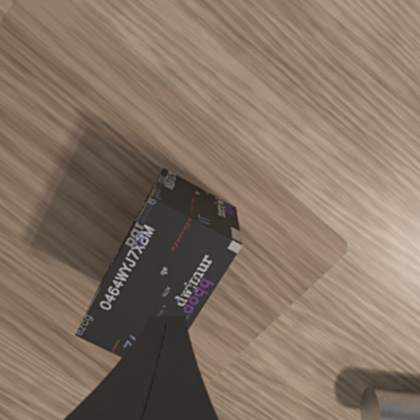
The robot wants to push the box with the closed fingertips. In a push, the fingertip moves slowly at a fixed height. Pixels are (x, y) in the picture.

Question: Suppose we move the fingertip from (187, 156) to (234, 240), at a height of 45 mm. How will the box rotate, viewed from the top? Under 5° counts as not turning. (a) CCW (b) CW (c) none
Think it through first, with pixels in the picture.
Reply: In the picture, it goes mostly down.
The center of mass is at (161, 266). Projected to the push's height, it's at (160, 272).
The push's line passes right of the center of mass.
Pushing down, right of the center of mass, turns it clockwise.
Answer: b
